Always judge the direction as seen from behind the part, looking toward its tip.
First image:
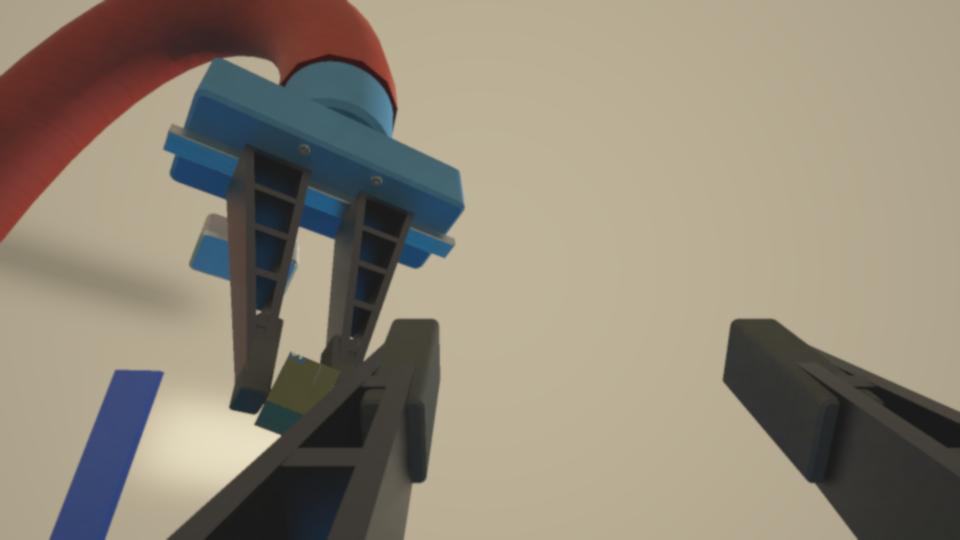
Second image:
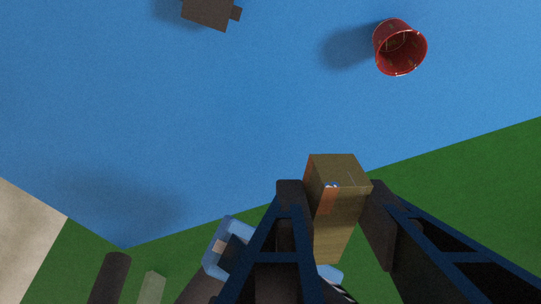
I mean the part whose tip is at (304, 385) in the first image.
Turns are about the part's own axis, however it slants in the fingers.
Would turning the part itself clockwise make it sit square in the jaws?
Yes
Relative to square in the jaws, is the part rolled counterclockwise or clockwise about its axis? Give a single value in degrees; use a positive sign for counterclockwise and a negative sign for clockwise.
11
